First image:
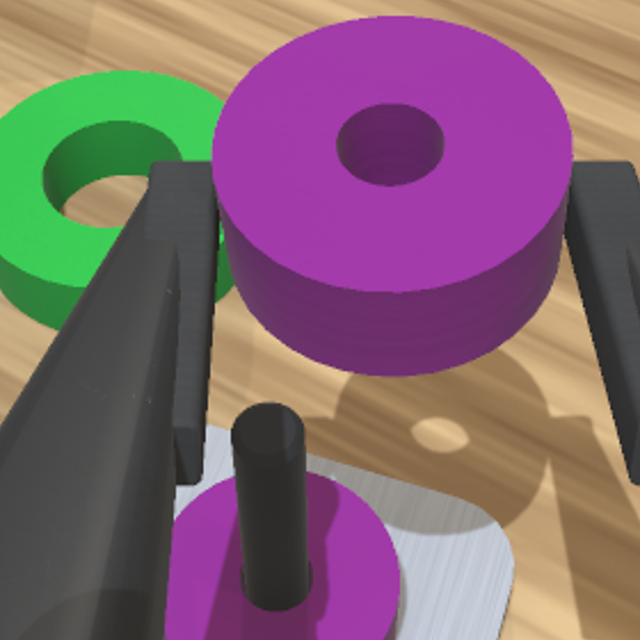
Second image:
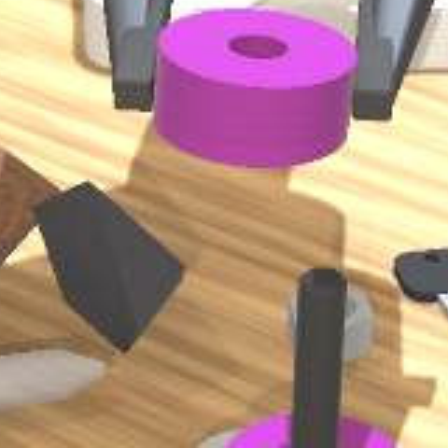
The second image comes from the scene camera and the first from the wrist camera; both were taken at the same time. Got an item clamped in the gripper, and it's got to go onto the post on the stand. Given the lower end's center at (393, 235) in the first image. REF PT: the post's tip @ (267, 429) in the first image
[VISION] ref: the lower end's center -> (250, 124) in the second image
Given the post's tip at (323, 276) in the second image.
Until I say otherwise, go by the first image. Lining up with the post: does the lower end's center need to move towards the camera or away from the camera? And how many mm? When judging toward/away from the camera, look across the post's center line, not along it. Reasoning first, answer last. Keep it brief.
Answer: The first image: lower end at (393, 235), post at (267, 429)
The second image: lower end at (250, 124), post at (323, 276)
Let g be the gap along the axis, d the offset away from the first image's camera, and s the offset to the right in the first image
s ≈ 15.3 mm
In the first image it looks 21.0 mm out along the axis: 0.51 g + 0.86 d - 0.07 s = 21.0
In the second image it looks 27.9 mm out along the axis: 0.87 g - 0.5 d + 0.02 s = 27.9
Solving: g = 34.7 mm, d = 5.1 mm
Answer: Towards, 5.1 mm
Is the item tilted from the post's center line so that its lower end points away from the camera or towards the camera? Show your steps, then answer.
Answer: If it were straight, the item would be seen about 38° from end-on
It's seen about 37° from end-on
Its tail end leans 38 - 37 = 1° towards the camera, so its lower end points away from the camera
Answer: Away
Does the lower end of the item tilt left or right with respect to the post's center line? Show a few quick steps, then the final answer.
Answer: Lower end at (393, 235)
10 mm back along its center line: (391, 180)
If it were straight, that would be at (396, 178)
The difference has a component of 4.9 px left
At about 9.21 px/mm, that's 4.9 / 9.21 = 0.5 mm
Its tail end leans asin(0.5 / 10) = 3° that way, so its lower end points right
Answer: Right
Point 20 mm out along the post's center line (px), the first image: (262, 343)
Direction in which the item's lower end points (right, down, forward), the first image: [0.07, 0.60, 0.79]
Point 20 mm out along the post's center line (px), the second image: (327, 186)
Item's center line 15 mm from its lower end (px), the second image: (257, 52)
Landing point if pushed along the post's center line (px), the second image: (244, 283)
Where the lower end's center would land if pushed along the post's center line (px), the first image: (383, 397)
